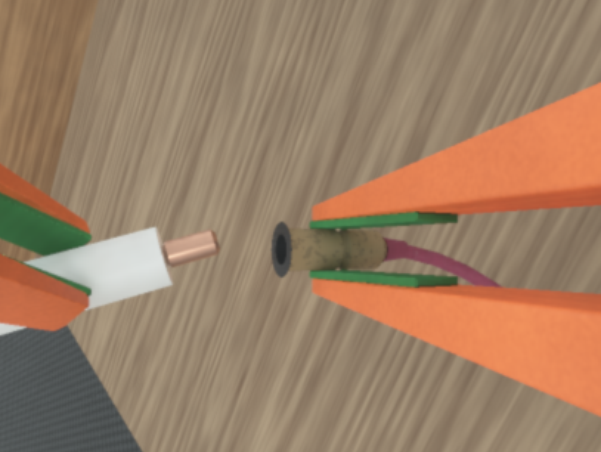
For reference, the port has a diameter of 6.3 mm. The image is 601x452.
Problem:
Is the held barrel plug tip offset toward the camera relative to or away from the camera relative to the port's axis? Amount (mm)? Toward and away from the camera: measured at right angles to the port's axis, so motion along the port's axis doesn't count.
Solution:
Away, 6.7 mm
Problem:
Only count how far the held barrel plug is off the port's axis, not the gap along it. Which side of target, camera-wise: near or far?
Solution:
Far.
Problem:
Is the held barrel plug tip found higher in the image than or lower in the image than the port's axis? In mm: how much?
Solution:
Higher, 1.7 mm
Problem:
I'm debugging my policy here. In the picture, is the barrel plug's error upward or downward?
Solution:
Upward
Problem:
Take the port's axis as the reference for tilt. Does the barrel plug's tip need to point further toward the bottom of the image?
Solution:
Yes
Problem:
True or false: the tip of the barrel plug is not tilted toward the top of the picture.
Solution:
False
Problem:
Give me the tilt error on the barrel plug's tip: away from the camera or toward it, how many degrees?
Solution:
Toward the camera, 13°
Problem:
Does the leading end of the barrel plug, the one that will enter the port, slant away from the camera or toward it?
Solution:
toward
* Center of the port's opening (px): (281, 249)
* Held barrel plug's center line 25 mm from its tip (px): (93, 275)
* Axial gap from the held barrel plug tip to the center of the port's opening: 11.5 mm
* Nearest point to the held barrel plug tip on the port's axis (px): (226, 249)
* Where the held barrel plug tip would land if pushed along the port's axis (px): (270, 241)
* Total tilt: 21°
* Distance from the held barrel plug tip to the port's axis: 6.9 mm
